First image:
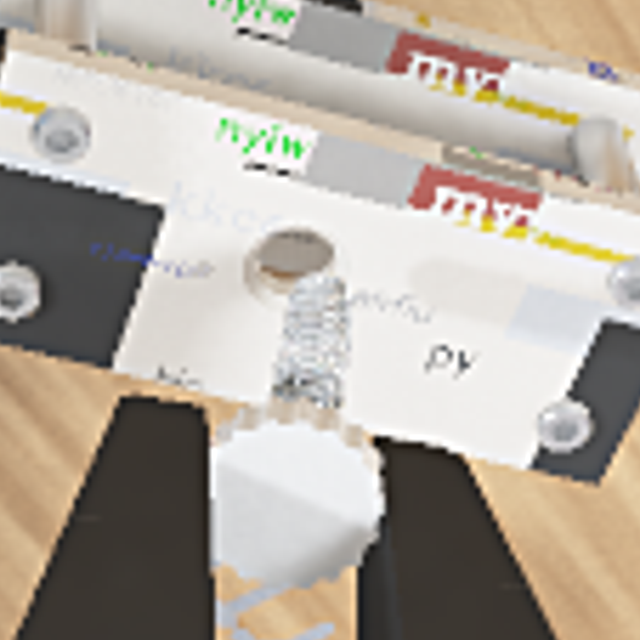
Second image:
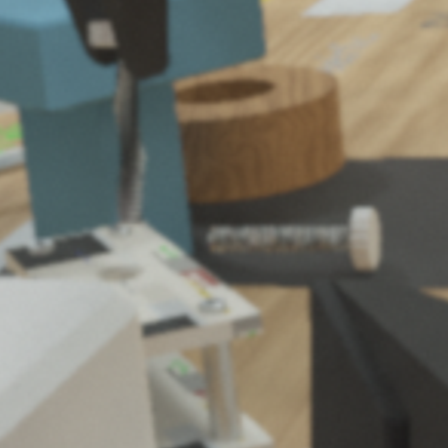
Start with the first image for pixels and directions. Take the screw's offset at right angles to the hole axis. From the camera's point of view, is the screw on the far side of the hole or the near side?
The near side

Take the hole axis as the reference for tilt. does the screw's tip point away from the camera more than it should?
yes

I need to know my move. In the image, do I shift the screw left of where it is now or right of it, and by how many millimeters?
Left of it, 1.8 mm

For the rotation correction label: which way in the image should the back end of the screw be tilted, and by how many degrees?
Right, 6°
